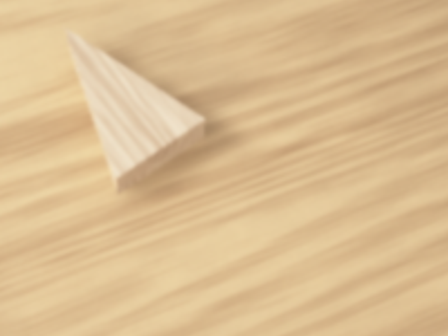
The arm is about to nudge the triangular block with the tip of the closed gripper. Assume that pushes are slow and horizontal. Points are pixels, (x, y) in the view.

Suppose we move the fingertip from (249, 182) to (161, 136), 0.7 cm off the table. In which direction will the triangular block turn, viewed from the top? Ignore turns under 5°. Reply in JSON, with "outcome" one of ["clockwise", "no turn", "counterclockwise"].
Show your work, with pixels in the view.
In the view, it goes mostly left.
The center of mass is at (128, 115).
The push's line passes through the center of mass.
Pushing left, through the center of mass, slides it with almost no turn.
Answer: {"outcome": "no turn"}
